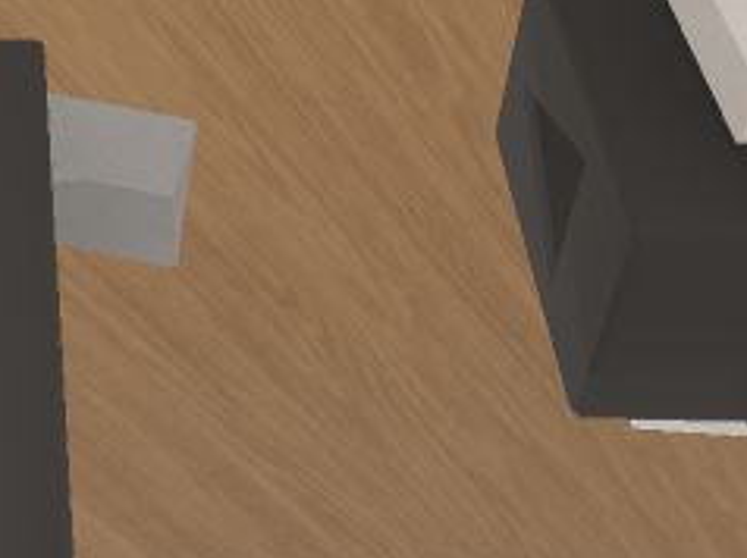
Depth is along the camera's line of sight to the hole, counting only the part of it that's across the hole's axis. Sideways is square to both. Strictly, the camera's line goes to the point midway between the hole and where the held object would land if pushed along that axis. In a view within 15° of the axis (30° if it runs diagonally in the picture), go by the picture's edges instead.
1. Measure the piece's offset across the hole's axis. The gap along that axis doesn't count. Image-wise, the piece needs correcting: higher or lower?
Higher

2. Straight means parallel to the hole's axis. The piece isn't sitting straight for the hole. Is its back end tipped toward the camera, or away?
Away

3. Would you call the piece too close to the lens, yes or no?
Yes

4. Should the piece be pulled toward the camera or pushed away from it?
pushed

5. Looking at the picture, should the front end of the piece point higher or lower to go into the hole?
higher
